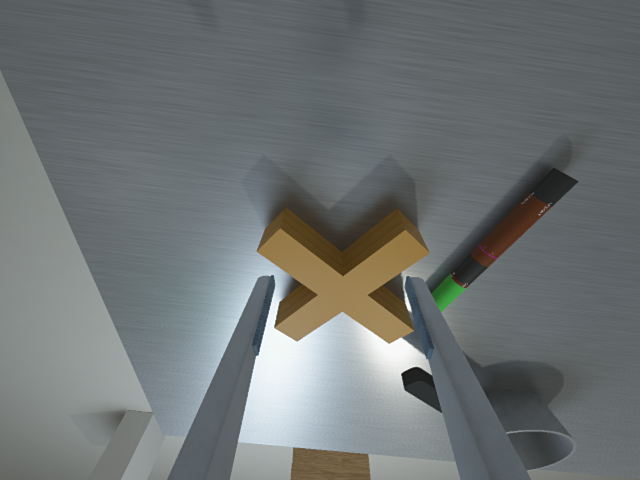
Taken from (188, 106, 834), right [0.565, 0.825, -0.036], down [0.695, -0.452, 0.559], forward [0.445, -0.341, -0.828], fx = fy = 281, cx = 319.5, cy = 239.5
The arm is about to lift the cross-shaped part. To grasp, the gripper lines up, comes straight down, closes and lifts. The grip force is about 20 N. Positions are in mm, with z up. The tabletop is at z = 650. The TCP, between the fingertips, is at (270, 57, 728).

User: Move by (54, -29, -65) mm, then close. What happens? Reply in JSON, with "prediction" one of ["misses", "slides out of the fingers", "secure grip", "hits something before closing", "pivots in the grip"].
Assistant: {"prediction": "secure grip"}

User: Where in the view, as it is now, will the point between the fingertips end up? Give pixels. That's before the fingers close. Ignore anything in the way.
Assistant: (342, 282)

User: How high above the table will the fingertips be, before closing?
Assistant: 14 mm

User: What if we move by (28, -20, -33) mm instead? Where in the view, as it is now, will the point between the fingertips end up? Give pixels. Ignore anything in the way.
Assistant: (335, 285)

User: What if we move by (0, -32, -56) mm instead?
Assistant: (299, 245)

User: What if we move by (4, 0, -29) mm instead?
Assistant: (342, 251)

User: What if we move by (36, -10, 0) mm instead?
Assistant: (358, 328)

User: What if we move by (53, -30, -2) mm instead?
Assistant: (344, 350)

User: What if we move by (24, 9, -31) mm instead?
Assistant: (371, 264)

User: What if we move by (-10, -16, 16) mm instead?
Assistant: (298, 304)

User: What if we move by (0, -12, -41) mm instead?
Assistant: (321, 244)
